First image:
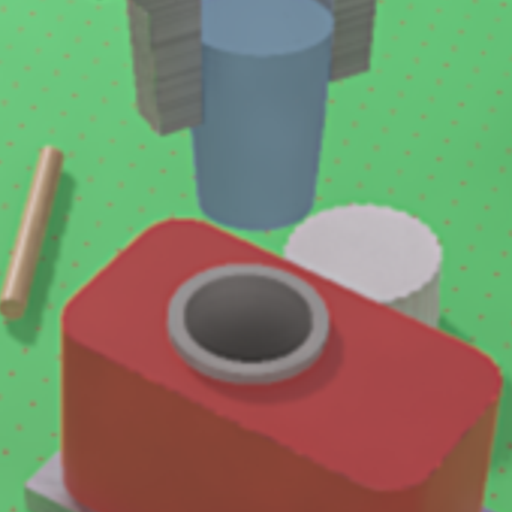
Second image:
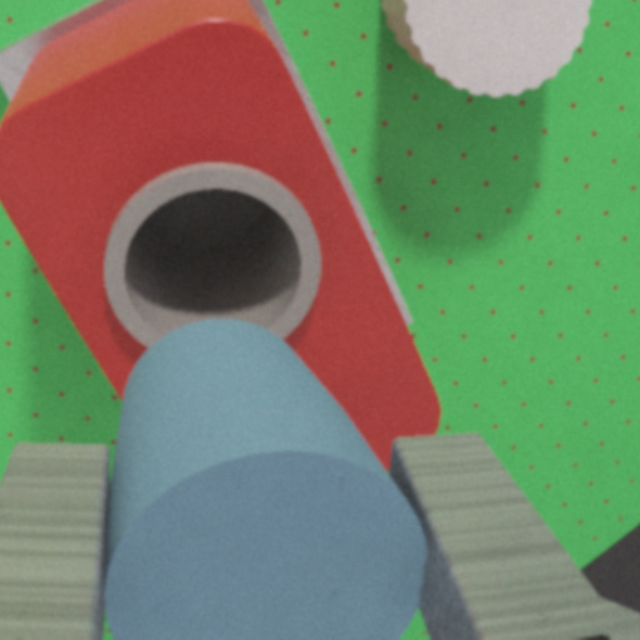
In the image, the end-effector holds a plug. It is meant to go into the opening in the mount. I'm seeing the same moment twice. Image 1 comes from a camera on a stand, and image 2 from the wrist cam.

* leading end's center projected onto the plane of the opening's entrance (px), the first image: (247, 327)

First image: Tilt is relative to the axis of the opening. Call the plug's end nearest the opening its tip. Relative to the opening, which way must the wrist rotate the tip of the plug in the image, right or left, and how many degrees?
Left, 2.3 degrees

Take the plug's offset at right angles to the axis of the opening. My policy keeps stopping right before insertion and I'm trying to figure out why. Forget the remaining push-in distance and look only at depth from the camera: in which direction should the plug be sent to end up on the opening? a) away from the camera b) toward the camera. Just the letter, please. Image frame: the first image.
a

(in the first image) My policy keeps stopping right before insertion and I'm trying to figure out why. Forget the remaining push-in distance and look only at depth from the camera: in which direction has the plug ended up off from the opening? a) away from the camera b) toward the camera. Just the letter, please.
b
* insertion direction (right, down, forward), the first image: [-0.08, 0.74, 0.67]
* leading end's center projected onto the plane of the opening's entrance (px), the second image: (202, 285)
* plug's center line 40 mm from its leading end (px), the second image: (266, 581)
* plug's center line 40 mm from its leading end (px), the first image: (258, 28)
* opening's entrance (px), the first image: (248, 317)

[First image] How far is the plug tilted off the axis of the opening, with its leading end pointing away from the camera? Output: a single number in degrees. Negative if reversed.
-8.9
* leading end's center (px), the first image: (255, 200)
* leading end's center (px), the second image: (217, 407)
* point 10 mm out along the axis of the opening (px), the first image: (250, 283)
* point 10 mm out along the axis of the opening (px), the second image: (217, 299)
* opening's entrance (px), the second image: (213, 271)
